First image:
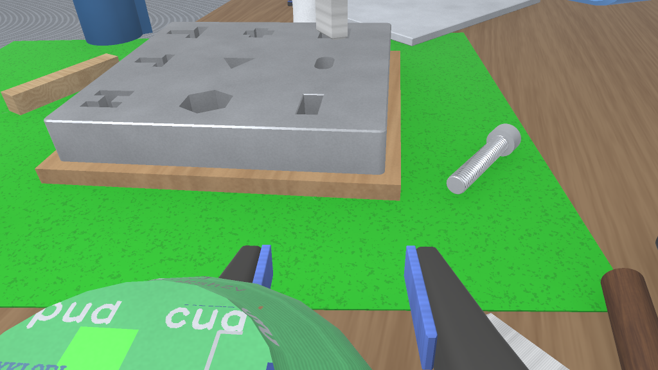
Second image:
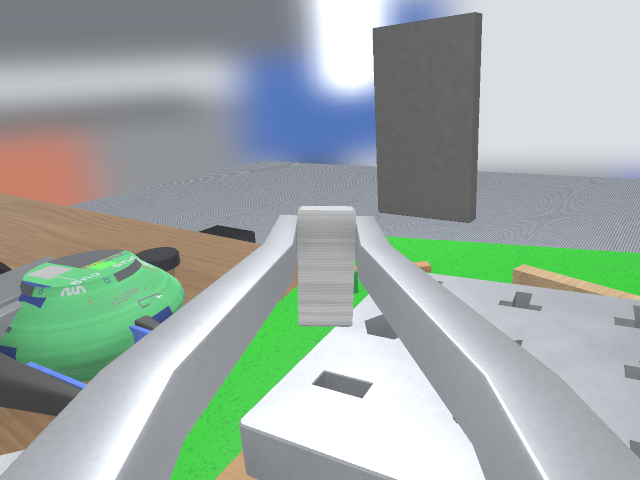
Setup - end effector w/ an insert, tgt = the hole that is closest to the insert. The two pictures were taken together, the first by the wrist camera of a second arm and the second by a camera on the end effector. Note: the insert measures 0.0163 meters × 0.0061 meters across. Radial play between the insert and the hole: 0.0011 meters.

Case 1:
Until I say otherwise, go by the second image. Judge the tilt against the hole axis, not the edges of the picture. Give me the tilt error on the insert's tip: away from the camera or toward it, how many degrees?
Away from the camera, 2°
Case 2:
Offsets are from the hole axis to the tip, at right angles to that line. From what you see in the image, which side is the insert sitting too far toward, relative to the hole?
The left
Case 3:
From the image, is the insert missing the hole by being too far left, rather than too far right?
Yes
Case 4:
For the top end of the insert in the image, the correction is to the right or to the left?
left
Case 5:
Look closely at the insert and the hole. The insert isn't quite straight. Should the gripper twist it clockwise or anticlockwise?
clockwise
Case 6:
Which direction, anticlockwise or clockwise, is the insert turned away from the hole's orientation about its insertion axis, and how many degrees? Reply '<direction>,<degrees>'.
anticlockwise,29
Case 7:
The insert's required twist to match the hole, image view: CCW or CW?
CW
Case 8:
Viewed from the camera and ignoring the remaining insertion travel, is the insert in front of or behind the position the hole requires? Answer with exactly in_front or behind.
in_front
